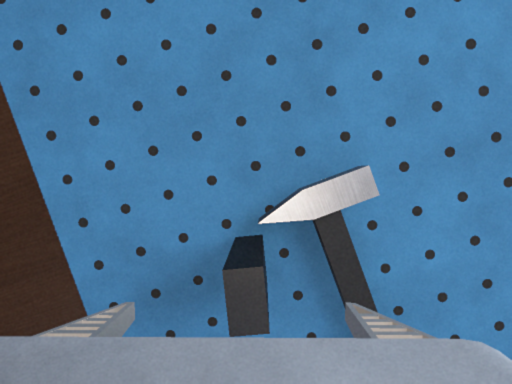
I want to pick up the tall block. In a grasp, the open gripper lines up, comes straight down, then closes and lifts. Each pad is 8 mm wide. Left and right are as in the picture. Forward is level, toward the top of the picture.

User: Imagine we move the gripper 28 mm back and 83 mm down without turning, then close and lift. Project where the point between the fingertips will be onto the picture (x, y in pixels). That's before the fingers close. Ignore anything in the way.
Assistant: (248, 295)

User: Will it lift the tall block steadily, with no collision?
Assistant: Yes.

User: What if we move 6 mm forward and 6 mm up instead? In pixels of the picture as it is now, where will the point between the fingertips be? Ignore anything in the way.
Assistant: (238, 303)

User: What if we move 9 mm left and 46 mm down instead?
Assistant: (230, 274)

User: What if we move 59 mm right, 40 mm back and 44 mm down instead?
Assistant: (345, 343)

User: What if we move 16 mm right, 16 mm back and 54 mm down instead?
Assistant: (271, 295)
